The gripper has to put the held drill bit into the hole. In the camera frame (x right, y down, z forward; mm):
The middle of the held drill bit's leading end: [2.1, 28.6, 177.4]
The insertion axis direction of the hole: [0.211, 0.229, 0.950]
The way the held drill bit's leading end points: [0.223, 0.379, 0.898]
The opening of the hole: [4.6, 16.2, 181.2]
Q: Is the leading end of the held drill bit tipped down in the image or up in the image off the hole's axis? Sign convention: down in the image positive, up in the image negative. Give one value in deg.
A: 9

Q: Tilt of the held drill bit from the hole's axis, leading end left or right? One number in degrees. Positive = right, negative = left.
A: 1

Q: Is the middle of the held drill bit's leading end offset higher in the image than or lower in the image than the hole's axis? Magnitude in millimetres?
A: 12.9 mm lower

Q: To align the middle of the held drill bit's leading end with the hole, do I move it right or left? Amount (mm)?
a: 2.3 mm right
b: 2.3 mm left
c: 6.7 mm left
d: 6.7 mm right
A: a
